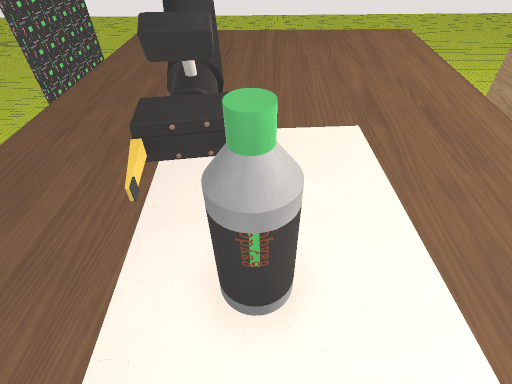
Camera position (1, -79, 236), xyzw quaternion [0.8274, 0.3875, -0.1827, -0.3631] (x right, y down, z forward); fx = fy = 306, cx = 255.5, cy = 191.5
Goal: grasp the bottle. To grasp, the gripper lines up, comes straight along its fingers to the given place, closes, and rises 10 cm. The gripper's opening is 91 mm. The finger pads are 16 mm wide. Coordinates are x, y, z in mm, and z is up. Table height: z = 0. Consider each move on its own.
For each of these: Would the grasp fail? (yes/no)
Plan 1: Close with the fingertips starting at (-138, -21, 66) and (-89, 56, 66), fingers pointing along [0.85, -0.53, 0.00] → no
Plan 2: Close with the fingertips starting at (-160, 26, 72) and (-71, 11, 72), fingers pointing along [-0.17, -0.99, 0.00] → no
